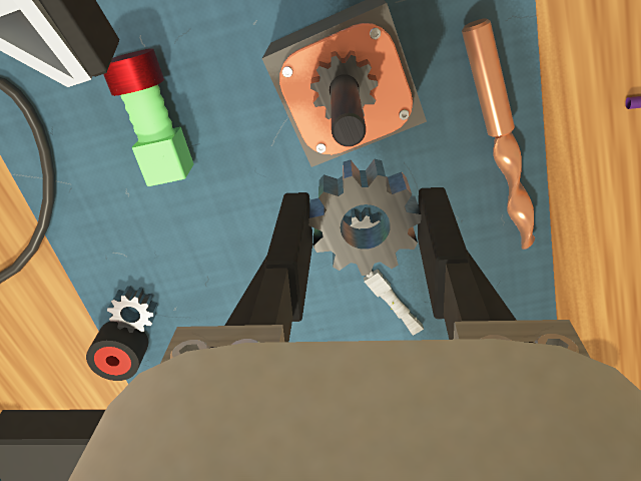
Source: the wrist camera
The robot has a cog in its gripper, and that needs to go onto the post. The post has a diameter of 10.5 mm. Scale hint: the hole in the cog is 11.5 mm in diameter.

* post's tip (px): (348, 130)
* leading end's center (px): (362, 208)
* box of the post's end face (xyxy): [333, 116, 363, 145]
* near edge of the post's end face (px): (347, 116)
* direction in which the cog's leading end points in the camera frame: [0.01, -0.48, 0.88]
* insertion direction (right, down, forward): [0.01, -0.48, 0.88]
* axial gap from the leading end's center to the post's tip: 38.3 mm
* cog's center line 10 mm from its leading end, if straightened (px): (365, 226)
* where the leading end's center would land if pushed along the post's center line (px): (355, 154)

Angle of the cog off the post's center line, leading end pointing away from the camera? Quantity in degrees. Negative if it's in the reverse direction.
0

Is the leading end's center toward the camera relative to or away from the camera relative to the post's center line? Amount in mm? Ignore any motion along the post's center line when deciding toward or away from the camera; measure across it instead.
away, 7.7 mm

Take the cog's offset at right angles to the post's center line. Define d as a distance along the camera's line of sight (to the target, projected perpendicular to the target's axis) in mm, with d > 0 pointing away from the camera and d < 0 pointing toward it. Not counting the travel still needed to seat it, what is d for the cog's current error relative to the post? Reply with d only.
7.7

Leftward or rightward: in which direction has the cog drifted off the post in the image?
Rightward

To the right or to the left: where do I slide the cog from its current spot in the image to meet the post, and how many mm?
To the left, 1.2 mm
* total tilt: 0 degrees
